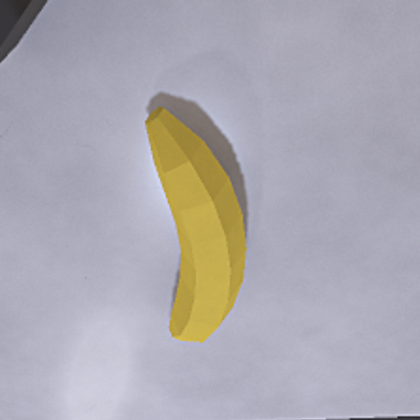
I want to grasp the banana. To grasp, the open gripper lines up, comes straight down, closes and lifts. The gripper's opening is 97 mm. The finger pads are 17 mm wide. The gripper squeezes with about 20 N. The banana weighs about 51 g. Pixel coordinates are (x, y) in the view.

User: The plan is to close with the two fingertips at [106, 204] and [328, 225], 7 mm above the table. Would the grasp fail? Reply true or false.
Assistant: false
